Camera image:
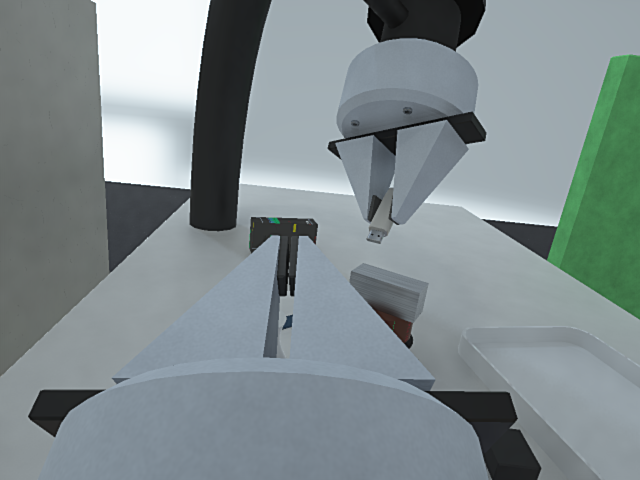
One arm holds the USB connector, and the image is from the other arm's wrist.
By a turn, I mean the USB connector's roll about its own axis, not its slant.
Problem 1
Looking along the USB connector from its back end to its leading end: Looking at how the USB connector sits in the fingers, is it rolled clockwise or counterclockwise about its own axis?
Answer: Counterclockwise
